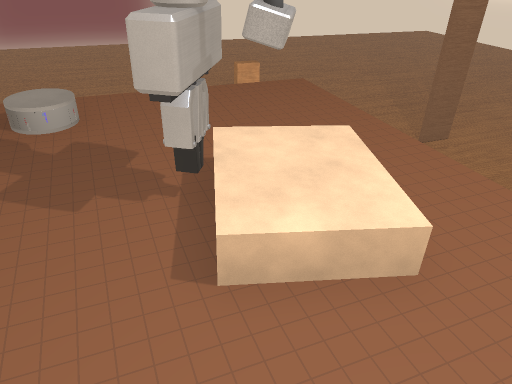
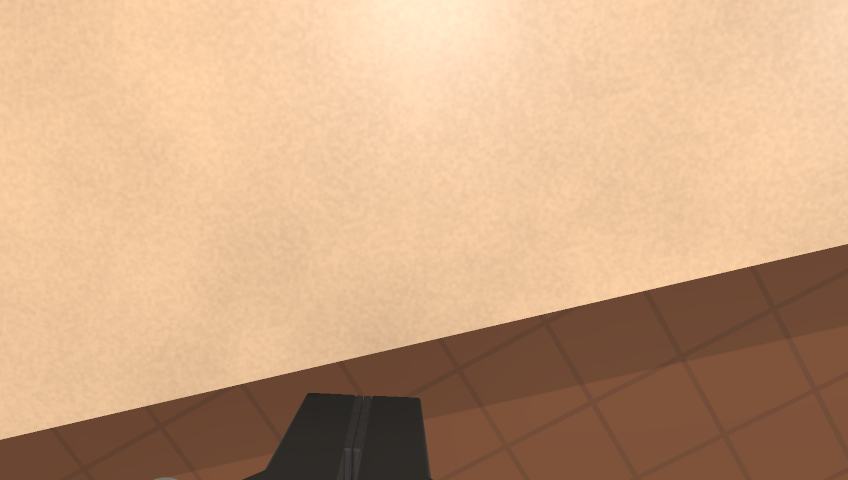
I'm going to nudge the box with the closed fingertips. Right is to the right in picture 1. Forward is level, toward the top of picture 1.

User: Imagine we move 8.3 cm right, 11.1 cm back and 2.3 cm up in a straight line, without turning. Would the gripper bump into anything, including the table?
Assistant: Yes
